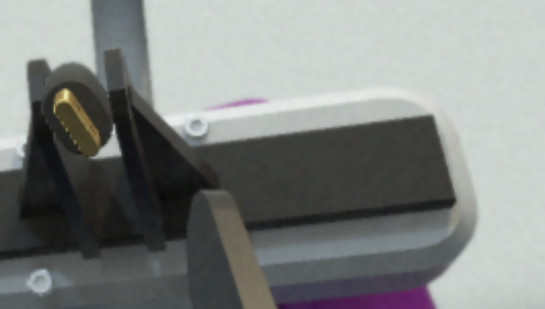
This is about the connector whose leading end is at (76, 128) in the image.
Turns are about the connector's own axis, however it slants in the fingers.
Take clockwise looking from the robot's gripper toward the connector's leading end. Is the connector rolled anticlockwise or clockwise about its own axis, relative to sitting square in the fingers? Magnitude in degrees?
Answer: Clockwise, 24°

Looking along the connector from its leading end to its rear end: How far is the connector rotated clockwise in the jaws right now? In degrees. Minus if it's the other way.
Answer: -24

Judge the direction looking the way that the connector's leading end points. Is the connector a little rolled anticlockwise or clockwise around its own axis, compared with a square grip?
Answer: Clockwise

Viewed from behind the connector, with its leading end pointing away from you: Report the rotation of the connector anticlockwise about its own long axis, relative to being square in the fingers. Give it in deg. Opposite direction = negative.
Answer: -24
